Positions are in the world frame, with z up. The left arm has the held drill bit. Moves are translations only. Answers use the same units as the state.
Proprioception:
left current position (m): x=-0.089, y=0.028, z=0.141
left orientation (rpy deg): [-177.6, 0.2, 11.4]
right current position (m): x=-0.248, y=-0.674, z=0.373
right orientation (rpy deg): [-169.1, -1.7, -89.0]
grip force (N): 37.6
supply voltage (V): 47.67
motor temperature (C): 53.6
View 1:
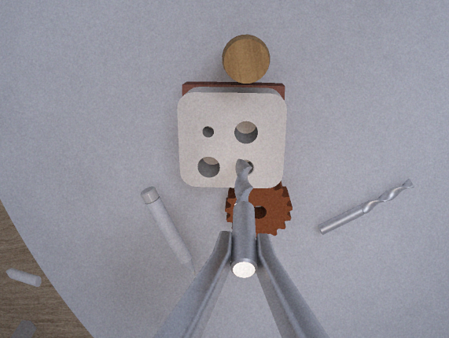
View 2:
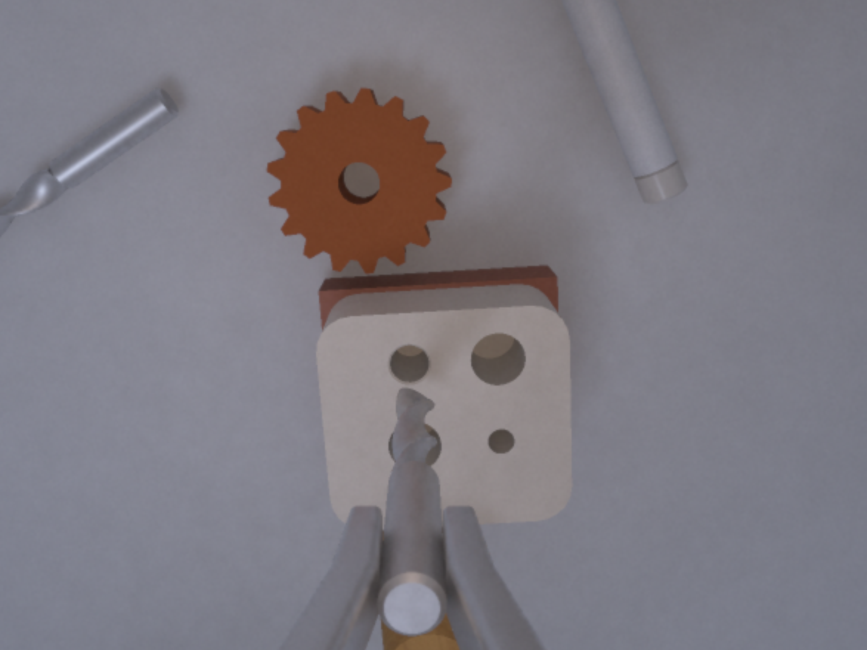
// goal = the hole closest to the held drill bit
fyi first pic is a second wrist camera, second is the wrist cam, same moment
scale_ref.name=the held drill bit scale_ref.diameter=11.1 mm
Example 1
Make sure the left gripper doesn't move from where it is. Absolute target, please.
x=-0.089, y=0.028, z=0.141

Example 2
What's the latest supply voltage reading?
47.67 V
